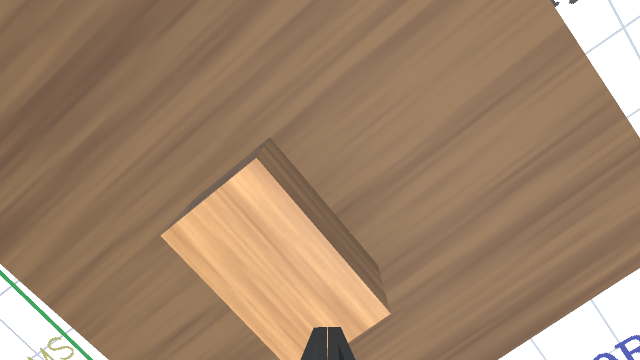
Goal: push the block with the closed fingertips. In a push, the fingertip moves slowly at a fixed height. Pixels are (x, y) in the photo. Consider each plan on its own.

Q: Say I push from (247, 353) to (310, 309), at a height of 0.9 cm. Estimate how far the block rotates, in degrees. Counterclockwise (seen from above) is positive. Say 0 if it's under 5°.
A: 21

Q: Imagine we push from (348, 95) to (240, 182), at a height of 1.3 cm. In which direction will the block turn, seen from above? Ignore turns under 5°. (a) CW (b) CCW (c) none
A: b

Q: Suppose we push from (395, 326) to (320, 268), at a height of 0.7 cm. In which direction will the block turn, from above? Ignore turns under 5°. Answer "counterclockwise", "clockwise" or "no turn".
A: no turn

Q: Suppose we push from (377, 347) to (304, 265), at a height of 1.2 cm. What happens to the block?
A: It slides along with almost no turn.

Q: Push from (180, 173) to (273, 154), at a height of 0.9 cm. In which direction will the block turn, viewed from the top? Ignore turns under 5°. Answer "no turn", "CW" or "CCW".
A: CW

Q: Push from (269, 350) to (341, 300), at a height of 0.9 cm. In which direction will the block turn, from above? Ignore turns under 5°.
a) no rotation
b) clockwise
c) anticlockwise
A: c

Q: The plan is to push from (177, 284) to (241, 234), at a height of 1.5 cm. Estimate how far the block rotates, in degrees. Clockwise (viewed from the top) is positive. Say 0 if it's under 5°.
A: 23

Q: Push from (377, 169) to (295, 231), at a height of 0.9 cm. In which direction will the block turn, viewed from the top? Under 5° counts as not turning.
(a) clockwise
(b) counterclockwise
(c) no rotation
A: c

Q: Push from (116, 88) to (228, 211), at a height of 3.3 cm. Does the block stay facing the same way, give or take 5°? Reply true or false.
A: true

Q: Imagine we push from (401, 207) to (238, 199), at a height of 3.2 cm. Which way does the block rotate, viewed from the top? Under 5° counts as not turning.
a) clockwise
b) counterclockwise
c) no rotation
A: b
